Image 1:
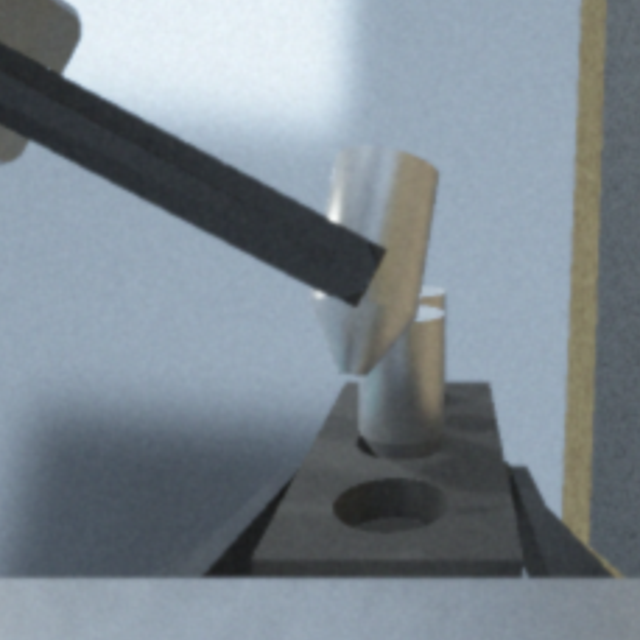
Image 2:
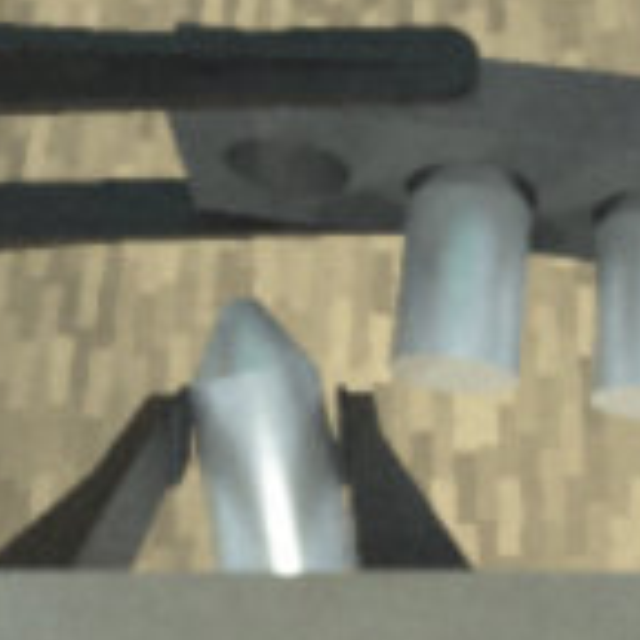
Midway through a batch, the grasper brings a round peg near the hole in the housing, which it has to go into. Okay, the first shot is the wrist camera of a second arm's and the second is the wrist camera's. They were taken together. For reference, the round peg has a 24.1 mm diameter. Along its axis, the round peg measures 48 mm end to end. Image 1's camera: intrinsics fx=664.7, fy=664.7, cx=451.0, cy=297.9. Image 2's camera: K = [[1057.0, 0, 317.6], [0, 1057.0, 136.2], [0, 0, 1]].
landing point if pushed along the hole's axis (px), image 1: x=356, y=509
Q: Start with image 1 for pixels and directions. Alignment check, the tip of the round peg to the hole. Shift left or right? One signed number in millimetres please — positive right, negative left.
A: 8
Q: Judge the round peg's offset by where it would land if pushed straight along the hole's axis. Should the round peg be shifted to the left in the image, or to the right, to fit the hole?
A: It should be shifted to the right.
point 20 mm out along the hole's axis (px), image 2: x=269, y=259
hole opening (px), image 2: x=287, y=168
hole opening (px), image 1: x=390, y=503
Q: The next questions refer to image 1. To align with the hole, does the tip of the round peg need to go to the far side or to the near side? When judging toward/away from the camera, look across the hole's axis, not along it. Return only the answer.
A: far side
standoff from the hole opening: 32 mm
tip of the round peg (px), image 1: x=352, y=374
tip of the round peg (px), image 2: x=240, y=301
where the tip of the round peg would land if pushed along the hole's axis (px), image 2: x=270, y=149
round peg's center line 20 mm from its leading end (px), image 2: x=259, y=411
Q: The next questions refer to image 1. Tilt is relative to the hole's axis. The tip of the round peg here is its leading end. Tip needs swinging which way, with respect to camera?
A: Away from the camera.
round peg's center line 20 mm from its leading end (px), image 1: x=367, y=285
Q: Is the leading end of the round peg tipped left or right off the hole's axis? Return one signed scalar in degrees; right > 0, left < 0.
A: -11
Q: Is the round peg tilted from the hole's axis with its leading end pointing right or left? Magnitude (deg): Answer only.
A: left, 11 deg
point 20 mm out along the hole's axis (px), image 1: x=389, y=420
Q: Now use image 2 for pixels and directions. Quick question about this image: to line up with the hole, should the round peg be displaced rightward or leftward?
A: It should be displaced rightward.
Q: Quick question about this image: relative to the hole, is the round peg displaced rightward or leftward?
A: It's displaced leftward.
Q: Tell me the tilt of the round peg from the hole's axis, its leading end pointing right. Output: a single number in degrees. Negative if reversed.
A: -21
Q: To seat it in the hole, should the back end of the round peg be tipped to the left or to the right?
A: left
